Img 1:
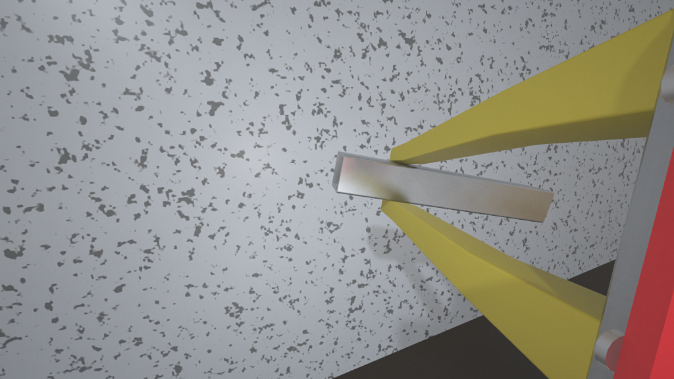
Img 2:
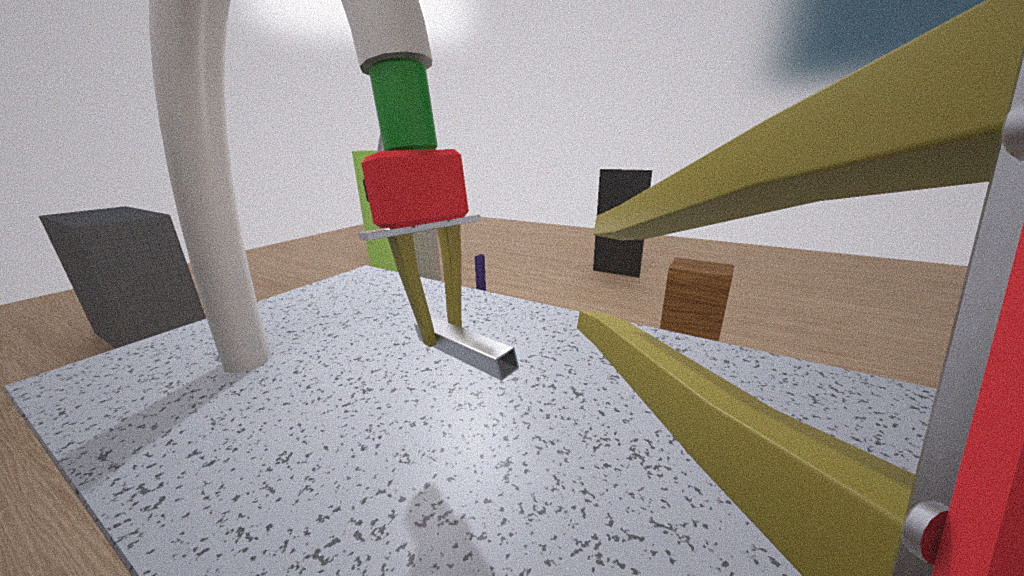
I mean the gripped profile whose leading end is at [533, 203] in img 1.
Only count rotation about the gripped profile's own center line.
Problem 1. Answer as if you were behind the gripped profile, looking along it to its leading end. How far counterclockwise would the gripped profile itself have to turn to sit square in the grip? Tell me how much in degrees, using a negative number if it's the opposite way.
8

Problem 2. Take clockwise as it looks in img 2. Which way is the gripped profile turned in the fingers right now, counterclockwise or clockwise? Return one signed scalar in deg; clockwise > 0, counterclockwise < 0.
-8

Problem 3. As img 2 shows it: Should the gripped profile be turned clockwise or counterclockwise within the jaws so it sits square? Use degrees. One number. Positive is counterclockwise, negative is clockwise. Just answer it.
-8
